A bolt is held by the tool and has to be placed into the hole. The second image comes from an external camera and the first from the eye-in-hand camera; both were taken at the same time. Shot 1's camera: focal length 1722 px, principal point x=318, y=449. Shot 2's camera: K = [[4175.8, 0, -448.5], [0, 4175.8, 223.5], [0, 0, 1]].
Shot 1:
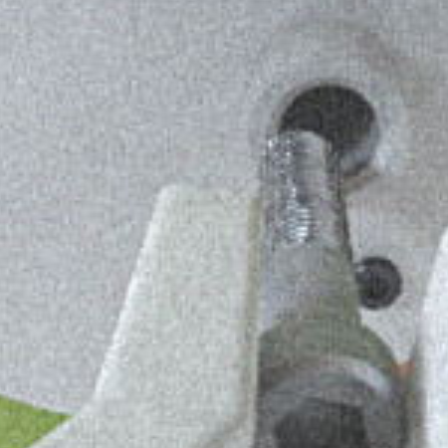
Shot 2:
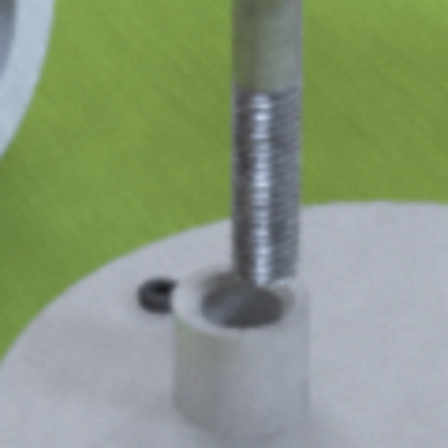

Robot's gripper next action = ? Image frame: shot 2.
Shift the bolt 2.0 mm left and 1.9 mm closer to the camera. Then guide it straight in.
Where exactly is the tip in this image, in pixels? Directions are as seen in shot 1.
x=298, y=168
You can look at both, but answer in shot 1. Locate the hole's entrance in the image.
x=329, y=138
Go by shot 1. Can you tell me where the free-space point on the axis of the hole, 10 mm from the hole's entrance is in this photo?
x=336, y=190
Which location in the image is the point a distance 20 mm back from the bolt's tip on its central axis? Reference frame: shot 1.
x=308, y=286
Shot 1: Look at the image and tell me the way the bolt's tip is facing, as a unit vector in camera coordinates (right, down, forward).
[-0.04, -0.50, 0.86]
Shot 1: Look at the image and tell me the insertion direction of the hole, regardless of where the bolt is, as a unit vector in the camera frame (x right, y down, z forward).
[-0.04, -0.50, 0.86]
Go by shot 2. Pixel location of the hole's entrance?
x=241, y=299
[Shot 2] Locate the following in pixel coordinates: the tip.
x=264, y=270
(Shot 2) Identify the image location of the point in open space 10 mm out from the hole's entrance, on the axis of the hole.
x=242, y=202
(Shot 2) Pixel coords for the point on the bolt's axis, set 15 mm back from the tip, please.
x=266, y=122
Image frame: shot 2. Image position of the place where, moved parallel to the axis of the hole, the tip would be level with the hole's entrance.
x=264, y=287
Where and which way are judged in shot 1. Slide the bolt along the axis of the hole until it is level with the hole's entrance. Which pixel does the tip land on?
x=297, y=159
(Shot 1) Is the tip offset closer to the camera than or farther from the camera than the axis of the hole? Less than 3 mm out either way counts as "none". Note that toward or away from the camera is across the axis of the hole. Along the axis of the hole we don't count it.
none
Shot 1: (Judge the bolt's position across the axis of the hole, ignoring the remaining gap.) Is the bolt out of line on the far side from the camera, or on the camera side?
On the far side from the camera, 1.3 mm.
